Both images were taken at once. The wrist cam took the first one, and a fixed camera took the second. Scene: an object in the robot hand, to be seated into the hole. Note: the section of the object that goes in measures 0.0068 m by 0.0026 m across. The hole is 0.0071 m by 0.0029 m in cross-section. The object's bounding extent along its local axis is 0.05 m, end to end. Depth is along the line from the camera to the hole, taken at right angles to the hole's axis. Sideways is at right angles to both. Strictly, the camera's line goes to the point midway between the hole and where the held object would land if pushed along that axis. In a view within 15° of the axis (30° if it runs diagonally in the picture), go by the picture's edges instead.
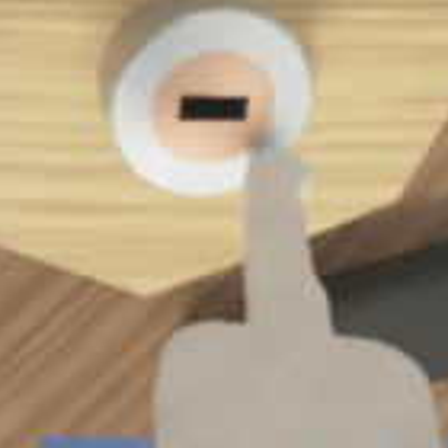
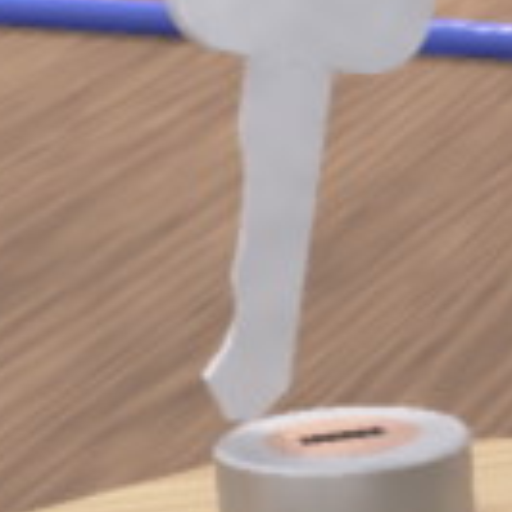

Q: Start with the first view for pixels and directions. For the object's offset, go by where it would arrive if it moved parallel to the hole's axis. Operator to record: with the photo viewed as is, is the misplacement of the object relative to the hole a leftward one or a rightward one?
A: Rightward
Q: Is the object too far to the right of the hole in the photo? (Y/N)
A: Y
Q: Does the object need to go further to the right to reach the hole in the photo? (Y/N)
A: N
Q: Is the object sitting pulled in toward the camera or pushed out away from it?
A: Pushed out away from the camera, 8.3 mm.
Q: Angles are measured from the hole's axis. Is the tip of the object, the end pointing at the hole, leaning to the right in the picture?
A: Yes
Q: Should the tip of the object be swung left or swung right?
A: It should be swung left.
